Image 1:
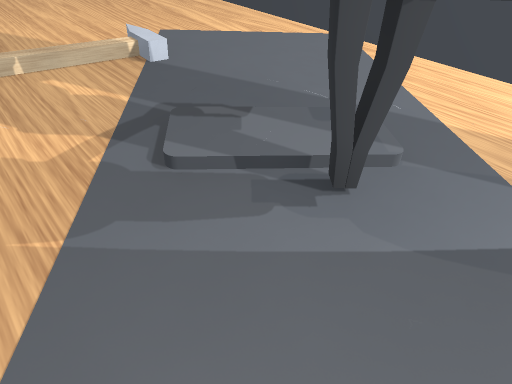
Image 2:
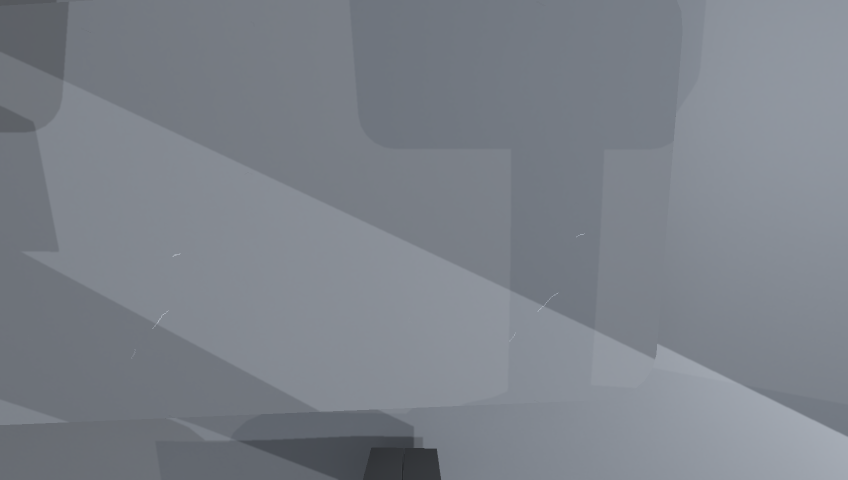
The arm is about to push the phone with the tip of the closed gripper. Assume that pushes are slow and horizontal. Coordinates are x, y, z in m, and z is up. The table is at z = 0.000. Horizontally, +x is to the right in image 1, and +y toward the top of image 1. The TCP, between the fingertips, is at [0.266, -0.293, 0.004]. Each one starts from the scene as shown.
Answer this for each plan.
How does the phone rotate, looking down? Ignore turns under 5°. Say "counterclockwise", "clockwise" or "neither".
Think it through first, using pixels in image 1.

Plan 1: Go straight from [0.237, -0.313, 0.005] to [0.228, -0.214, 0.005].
Center of mass: [279, 134]
Path: [299, 197] to [275, 121]
The line of the push goes through the center of mass.
That leaves almost no lever to turn it.
Answer: neither

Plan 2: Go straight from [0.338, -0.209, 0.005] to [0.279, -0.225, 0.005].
Center of mass: [279, 134]
Path: [412, 124] to [343, 130]
Looking along the push, its line passes 0.003 m left of the center of mass.
That leaves almost no lever to turn it.
Answer: neither

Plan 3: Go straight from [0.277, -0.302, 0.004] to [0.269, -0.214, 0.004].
Center of mass: [279, 134]
Path: [363, 189] to [327, 124]
Looking along the push, its line passes 0.040 m right of the center of mass.
Pushing on the right turns it counterclockwise.
Answer: counterclockwise

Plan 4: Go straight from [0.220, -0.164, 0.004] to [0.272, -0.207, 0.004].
Center of mass: [279, 134]
Path: [263, 97] to [330, 120]
Looking along the push, its line passes 0.048 m left of the center of mass.
Pushing on the left turns it clockwise.
Answer: clockwise

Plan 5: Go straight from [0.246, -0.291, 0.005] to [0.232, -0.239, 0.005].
Center of mass: [279, 134]
Path: [309, 177] to [283, 137]
Looking along the push, its line passes 0.001 m right of the center of mass.
That leaves almost no lever to turn it.
Answer: neither

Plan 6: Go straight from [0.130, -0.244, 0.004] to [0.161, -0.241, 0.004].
Center of mass: [279, 134]
Path: [140, 135] to [184, 134]
Looking along the push, its line passes 0.001 m left of the center of mass.
That leaves almost no lever to turn it.
Answer: neither
